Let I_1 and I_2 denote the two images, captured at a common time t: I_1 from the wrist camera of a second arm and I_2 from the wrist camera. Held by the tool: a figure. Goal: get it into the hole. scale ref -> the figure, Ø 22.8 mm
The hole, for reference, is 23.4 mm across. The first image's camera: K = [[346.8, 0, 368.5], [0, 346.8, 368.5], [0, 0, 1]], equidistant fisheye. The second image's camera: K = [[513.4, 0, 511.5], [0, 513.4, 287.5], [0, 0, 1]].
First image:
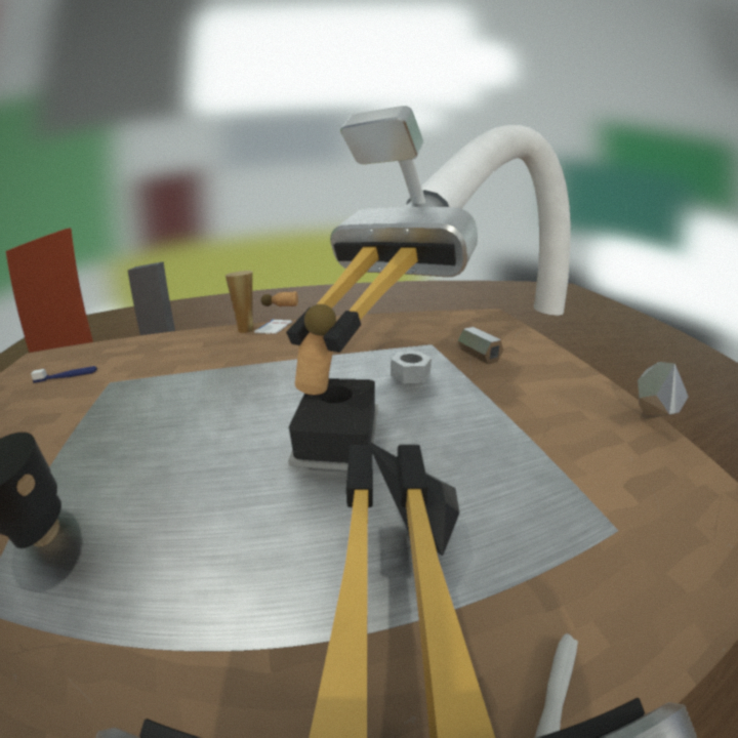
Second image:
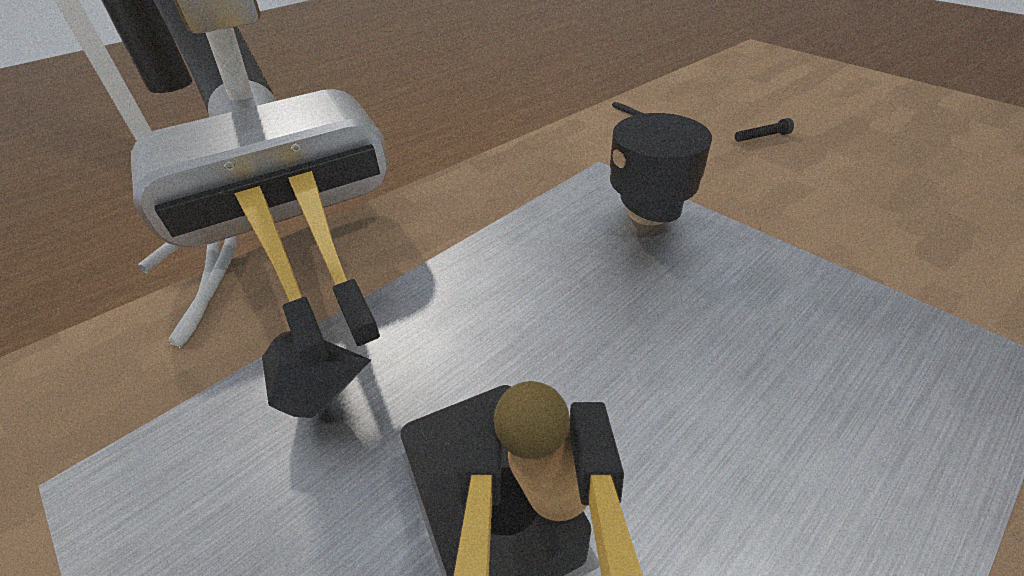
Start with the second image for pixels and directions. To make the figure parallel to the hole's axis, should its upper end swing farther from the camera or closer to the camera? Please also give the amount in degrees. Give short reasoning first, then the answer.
Bottom at (559, 486)
50 mm back along its center line: (530, 417)
If it were straight, that would be at (563, 400)
The difference has a component of 14.6 px closer to the camera
At about 3.18 px/mm, that's 14.6 / 3.18 = 4.6 mm
Its upper end leans asin(4.6 / 50) = 5° that way, so its bottom points farther from the camera
=> 5 degrees farther
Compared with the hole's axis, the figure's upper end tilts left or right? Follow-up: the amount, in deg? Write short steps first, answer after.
Bottom at (559, 486)
50 mm back along its center line: (530, 417)
If it were straight, that would be at (563, 400)
The difference has a component of 33.7 px left
At about 3.72 px/mm, that's 33.7 / 3.72 = 9.1 mm
Its upper end leans asin(9.1 / 50) = 10° that way, so its bottom points right
=> 10 degrees left
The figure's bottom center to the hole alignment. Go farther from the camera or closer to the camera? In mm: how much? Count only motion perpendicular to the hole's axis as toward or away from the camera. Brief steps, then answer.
The second image: bottom at (559, 486), hole at (505, 499)
The first image: bottom at (310, 386), hole at (335, 394)
Let g be the gap along the axis, d the offset away from the second image's camera, and s the offset to the right in the second image
s ≈ 18.5 mm
In the second image it looks 2.0 mm out along the axis: 0.42 g + 0.9 d - 0.11 s = 2.0
In the first image it looks 6.6 mm out along the axis: 0.87 g - 0.41 d + 0.29 s = 6.6
Solving: g = 2.9 mm, d = 3.1 mm
=> 3.1 mm closer
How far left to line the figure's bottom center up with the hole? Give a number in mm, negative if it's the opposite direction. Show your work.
Bottom at (559, 486), hole at (505, 499)
Gap along the axis ≈ 2.9 mm
Pushed straight in, it lands at (559, 490)
Its miss has a component of 54.3 px right
Scale that way ≈ 2.94 px/mm
Offset = 54.3 / 2.94 = 18.5 mm
=> 18.5
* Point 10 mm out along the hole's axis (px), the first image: (334, 381)
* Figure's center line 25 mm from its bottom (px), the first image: (315, 353)
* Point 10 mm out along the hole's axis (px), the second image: (504, 486)
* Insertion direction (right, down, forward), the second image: [0.04, 0.73, 0.68]
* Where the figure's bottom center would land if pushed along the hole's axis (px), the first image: (311, 389)
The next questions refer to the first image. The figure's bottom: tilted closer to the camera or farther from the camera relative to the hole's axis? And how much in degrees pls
2 degrees farther
